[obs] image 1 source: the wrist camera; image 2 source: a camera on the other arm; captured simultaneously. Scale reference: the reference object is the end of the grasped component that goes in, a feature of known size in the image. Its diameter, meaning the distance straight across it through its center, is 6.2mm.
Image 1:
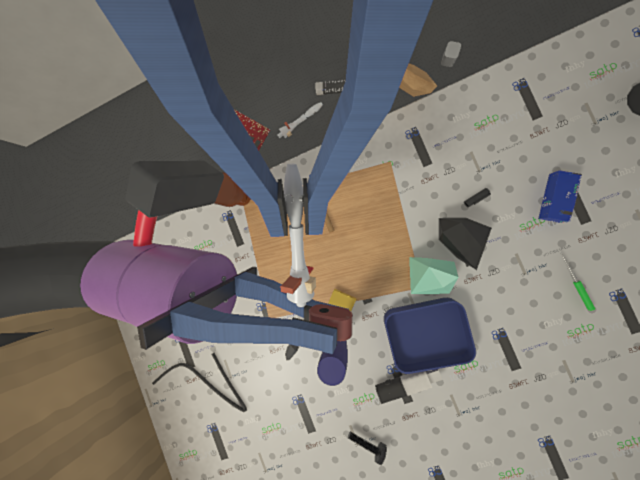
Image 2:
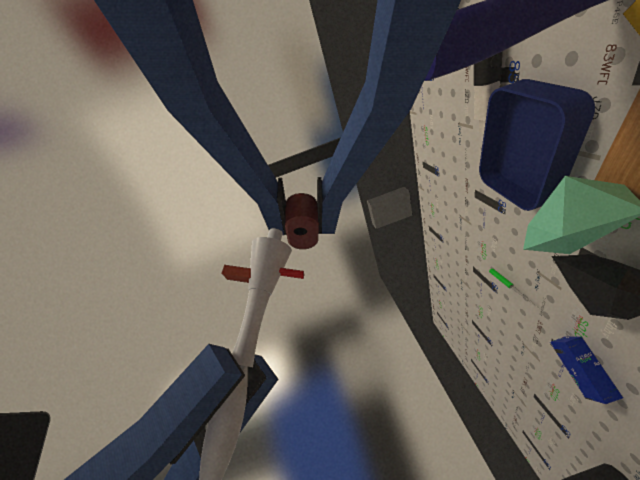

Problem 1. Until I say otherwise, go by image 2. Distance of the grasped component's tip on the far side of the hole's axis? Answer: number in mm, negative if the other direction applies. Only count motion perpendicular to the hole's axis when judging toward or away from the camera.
-10.7
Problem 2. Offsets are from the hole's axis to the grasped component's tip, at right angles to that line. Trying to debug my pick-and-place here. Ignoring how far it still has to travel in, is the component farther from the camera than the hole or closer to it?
Closer
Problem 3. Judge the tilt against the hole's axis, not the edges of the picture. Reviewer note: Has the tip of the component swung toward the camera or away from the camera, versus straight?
The tip has swung 5° toward the camera.
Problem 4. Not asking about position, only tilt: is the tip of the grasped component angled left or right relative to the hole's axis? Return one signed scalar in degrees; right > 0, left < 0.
+10
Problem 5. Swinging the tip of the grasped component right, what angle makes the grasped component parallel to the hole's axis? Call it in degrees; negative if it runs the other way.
-10
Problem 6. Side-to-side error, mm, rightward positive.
-11.6 mm
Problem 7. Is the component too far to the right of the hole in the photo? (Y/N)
N
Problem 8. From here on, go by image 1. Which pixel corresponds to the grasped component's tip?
(301, 303)
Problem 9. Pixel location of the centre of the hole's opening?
(324, 310)
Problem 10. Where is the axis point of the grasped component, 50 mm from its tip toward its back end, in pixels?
(296, 234)
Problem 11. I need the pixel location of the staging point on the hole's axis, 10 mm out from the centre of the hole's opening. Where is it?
(323, 296)
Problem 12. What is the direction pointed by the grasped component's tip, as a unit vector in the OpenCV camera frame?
[0.02, 0.90, 0.43]
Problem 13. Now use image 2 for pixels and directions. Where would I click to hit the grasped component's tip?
(276, 231)
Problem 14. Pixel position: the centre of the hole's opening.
(300, 231)
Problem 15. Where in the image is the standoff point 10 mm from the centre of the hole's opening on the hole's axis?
(300, 248)
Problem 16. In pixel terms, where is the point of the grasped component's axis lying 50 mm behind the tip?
(244, 349)
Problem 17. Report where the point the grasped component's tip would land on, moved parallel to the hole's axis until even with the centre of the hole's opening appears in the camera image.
(276, 218)
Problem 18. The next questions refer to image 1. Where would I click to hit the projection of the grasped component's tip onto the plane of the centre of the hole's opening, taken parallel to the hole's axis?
(301, 314)
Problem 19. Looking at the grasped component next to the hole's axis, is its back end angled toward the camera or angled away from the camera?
Toward
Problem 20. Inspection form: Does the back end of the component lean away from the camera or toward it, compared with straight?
The back end leans 12° toward the camera.
